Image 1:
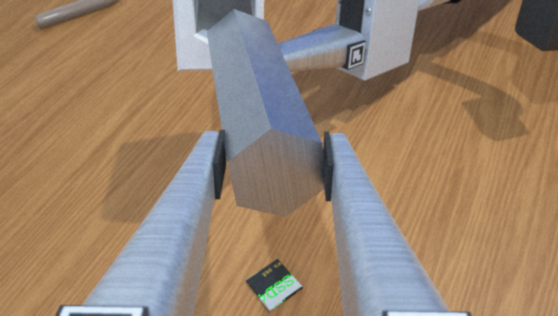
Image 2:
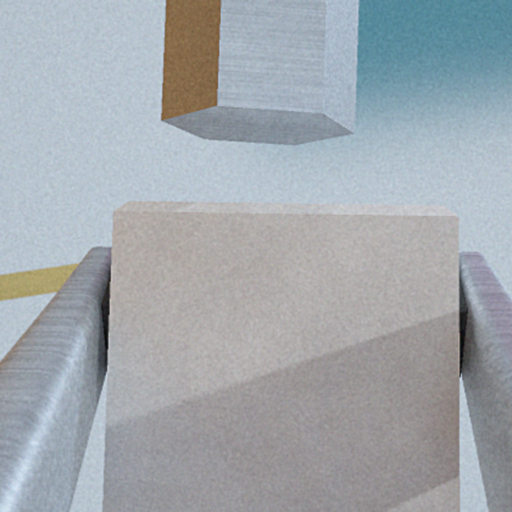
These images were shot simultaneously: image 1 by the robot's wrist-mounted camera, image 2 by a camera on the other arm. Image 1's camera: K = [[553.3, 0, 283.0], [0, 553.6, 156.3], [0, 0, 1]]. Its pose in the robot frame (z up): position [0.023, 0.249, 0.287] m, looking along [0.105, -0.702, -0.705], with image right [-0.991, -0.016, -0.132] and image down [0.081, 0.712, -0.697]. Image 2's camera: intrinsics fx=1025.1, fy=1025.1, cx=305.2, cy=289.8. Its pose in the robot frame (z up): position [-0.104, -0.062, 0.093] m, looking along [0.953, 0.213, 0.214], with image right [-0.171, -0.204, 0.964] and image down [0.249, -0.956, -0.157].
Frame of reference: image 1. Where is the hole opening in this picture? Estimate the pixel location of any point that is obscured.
(225, 18)

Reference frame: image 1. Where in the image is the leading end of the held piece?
(239, 43)

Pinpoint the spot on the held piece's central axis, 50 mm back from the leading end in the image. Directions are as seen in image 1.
(251, 83)

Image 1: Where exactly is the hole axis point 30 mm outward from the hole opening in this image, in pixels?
(225, 39)

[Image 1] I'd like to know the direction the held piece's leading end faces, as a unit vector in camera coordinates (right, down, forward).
[-0.17, -0.53, 0.83]

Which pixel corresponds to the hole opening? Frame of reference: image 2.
(298, 222)

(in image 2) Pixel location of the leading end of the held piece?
(259, 127)

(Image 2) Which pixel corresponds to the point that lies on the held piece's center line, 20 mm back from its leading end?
(263, 20)

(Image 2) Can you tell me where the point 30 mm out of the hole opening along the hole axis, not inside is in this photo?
(300, 69)

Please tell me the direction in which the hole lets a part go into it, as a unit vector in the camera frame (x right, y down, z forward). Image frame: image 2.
[-0.01, 0.99, -0.12]

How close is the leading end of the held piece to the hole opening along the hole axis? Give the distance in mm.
16 mm

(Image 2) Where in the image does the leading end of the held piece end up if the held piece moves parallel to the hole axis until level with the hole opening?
(257, 214)

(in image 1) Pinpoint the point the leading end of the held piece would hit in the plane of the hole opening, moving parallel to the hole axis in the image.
(239, 31)

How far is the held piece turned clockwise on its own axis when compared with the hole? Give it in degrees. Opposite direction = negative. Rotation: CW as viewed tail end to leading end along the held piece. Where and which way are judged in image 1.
-9

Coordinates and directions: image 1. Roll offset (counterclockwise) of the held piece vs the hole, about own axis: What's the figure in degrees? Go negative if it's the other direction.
9

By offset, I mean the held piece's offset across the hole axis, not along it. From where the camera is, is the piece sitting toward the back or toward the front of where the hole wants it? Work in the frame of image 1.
back

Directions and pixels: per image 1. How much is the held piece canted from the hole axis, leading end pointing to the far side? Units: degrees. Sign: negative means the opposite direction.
1

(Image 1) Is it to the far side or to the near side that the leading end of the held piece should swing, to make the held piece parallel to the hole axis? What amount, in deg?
Near side, 1°

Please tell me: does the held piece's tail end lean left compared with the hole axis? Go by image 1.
No

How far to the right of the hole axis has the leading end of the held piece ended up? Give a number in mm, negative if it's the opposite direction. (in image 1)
7
